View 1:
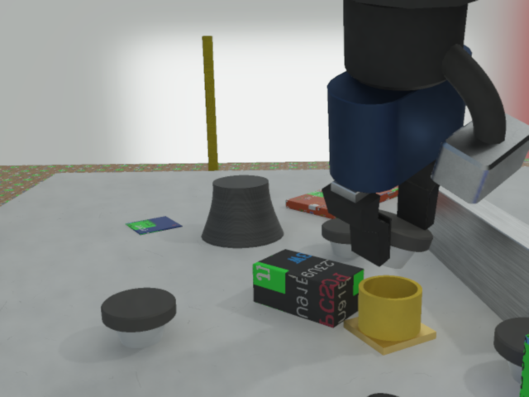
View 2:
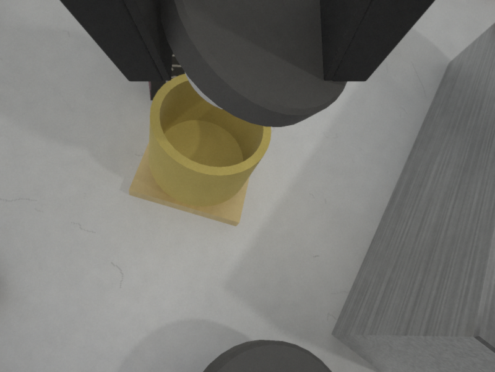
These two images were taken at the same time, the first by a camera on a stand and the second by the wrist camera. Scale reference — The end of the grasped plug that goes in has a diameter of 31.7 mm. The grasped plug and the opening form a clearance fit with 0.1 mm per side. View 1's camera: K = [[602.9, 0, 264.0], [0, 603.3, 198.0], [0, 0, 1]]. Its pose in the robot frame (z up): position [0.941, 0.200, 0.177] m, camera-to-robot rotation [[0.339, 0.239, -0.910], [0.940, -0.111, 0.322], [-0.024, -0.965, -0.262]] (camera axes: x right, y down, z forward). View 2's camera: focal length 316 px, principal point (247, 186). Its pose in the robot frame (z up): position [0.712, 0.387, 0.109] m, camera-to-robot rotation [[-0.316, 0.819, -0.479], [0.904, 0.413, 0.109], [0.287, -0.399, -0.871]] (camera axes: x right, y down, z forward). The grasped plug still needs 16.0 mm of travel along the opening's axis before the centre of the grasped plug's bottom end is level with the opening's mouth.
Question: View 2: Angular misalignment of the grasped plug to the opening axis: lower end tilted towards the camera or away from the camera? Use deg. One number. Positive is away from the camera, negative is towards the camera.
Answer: 8
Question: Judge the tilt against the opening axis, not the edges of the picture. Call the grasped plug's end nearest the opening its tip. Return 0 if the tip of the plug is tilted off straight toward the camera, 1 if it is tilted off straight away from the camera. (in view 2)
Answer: 1
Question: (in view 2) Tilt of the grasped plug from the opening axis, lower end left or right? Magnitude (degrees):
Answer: Left, 16°
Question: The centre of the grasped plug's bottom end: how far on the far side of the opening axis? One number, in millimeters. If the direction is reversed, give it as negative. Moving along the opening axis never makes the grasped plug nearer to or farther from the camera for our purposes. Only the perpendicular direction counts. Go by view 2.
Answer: 6
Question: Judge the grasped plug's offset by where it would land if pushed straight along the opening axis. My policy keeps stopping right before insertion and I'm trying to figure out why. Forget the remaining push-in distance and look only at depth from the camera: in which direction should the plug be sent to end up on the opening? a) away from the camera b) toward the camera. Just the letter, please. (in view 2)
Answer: b
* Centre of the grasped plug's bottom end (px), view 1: (383, 259)
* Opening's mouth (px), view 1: (390, 287)
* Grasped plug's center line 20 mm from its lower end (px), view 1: (394, 228)
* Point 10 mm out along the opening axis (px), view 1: (390, 271)
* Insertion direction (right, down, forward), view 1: [0.02, 0.96, 0.26]
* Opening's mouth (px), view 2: (213, 120)
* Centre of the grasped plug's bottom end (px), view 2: (225, 67)
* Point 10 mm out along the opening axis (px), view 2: (220, 99)
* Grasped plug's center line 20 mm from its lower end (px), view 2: (267, 21)
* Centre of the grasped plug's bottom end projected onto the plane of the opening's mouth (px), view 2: (214, 104)
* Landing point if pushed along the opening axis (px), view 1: (382, 284)
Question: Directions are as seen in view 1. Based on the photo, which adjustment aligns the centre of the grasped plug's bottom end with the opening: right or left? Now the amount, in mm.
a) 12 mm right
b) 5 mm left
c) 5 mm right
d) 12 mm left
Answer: c
